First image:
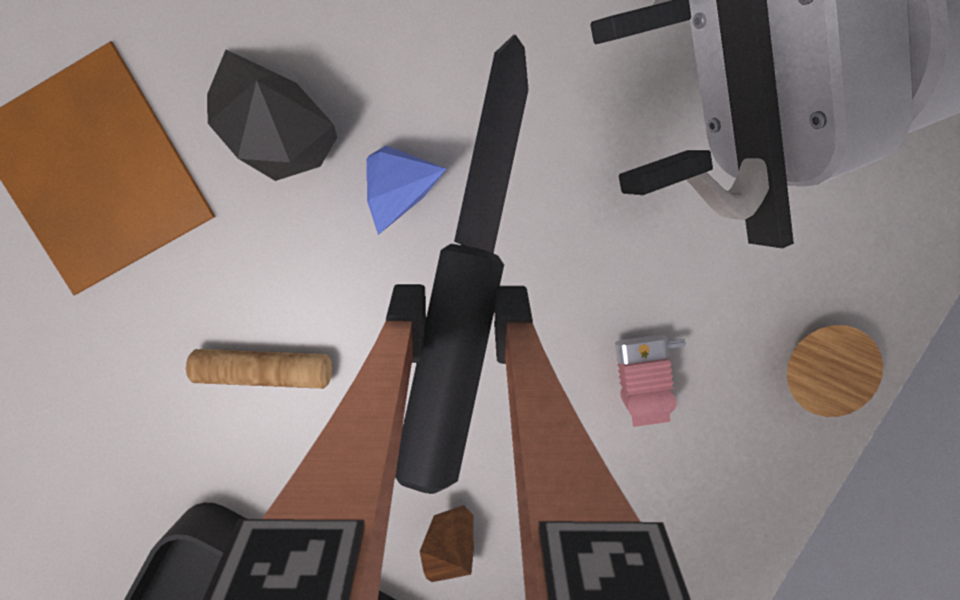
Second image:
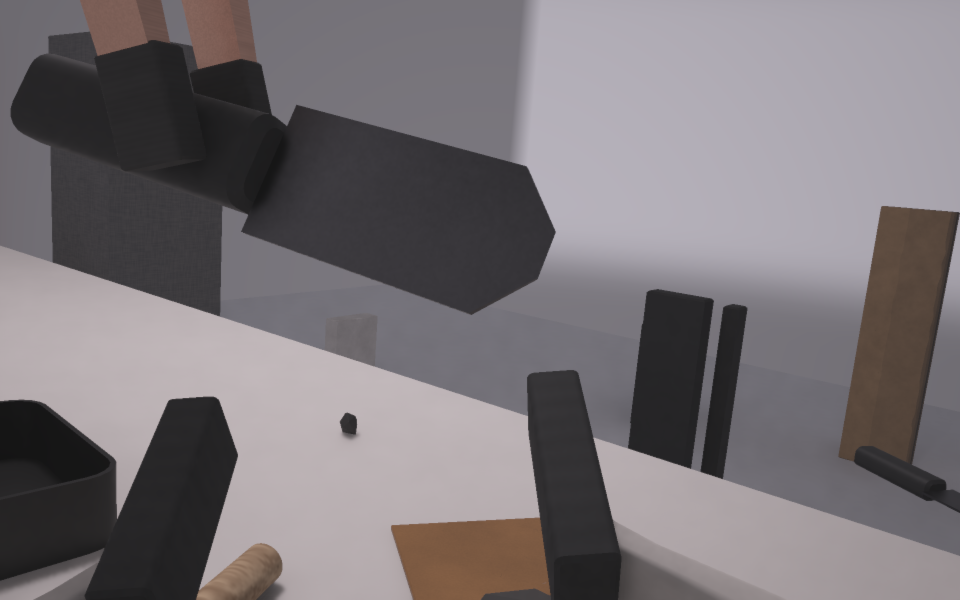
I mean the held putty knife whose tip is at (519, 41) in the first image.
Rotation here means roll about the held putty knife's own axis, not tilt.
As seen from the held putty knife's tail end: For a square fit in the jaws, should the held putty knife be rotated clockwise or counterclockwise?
clockwise
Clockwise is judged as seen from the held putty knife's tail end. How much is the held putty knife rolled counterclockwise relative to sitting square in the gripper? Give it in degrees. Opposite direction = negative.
21.5
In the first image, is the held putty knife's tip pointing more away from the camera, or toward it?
away
